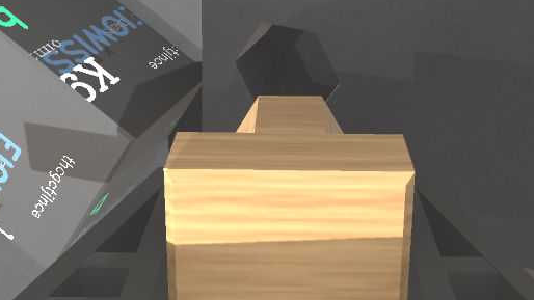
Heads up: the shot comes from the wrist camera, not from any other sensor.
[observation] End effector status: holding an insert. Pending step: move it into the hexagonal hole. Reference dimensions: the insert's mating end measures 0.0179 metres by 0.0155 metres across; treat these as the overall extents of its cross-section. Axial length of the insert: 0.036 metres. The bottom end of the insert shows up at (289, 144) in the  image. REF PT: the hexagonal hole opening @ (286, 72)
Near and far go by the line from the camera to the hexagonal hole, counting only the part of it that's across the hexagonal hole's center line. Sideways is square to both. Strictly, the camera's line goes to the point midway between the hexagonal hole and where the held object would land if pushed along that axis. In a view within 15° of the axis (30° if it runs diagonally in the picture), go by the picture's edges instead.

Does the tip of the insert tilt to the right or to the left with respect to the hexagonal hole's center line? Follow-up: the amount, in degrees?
Left, 13°
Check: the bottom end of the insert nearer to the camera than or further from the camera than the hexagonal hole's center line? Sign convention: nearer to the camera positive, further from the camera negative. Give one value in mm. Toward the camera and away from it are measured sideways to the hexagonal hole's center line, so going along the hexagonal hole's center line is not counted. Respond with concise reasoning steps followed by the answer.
Tip at (289, 144), hexagonal hole at (286, 72)
Gap along the axis ≈ 13.8 mm
Pushed straight in, it lands at (320, 103)
Its miss has a component of 2.0 px further from the camera
Scale that way ≈ 5.26 px/mm
Offset = 2.0 / 5.26 = 0.4 mm
=> -0.4
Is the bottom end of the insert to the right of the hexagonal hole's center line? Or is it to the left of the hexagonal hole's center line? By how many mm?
Right, 7.4 mm
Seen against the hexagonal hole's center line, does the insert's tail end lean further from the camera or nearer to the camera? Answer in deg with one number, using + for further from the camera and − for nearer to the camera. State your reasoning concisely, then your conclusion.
Tip at (289, 144)
30 mm back along its center line: (288, 254)
If it were straight, that would be at (194, 268)
The difference has a component of 57.5 px nearer to the camera
At about 6.56 px/mm, that's 57.5 / 6.56 = 8.8 mm
Its tail end leans asin(8.8 / 30) = 17° that way, so its tip points further from the camera
=> -17
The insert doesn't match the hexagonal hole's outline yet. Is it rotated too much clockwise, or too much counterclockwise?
It's rotated too much counterclockwise.
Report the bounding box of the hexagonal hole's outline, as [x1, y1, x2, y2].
[237, 23, 337, 119]
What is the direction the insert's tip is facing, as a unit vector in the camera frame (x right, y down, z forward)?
[0.01, -0.29, 0.96]
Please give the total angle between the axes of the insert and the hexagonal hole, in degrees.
22°
